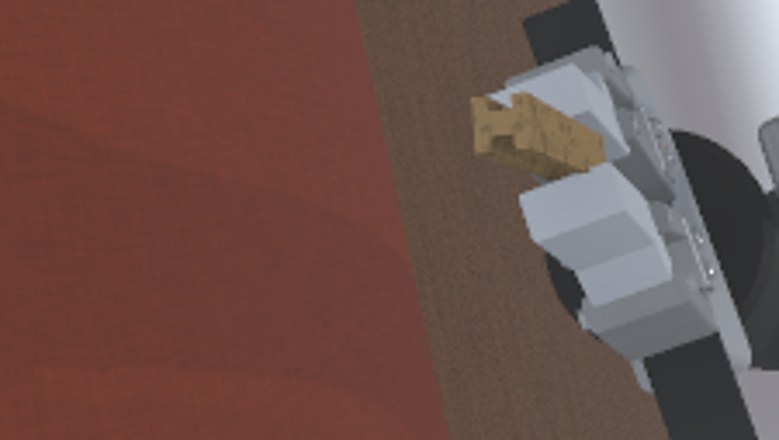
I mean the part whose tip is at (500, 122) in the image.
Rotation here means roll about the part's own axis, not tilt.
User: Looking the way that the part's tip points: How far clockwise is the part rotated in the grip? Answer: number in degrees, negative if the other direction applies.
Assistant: -15
